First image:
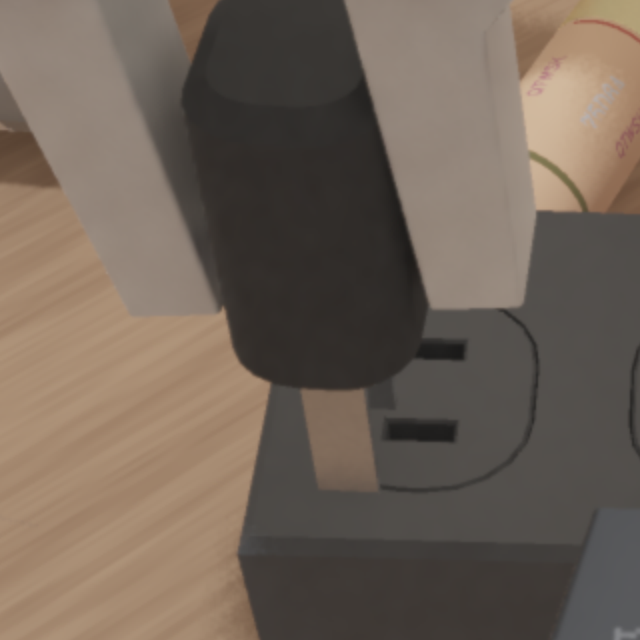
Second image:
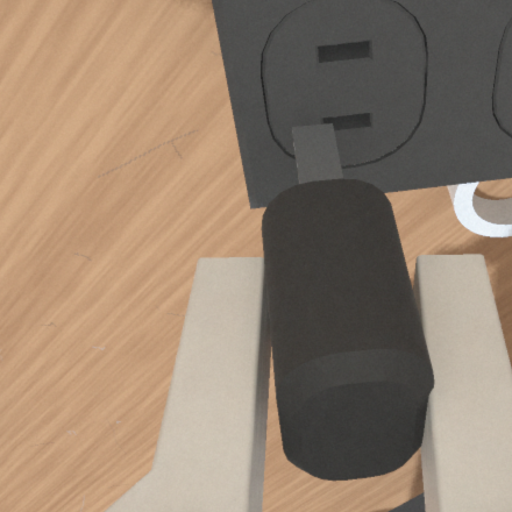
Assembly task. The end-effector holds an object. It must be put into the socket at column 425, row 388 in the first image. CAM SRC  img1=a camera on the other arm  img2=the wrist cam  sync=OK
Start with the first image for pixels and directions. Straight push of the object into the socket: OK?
No. Tilt the object's rear end 3 degrees to the near side, pivoting on its tip. Move the object 8.1 mm right and 9.6 mm to the far side. Then slide it straight in.
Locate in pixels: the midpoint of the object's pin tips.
[359, 446]
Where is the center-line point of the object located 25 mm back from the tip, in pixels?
[331, 268]
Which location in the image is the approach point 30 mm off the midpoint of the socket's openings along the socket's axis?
[399, 183]
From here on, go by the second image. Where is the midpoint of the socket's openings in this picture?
[345, 90]
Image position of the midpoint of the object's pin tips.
[313, 160]
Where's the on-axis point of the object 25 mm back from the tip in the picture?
[332, 272]
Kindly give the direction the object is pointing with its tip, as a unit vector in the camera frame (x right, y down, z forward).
[-0.12, -0.76, 0.64]
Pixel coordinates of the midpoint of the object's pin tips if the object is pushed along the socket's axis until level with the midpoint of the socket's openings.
[312, 151]
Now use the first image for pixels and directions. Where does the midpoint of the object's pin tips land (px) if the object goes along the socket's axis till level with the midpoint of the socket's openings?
[361, 460]
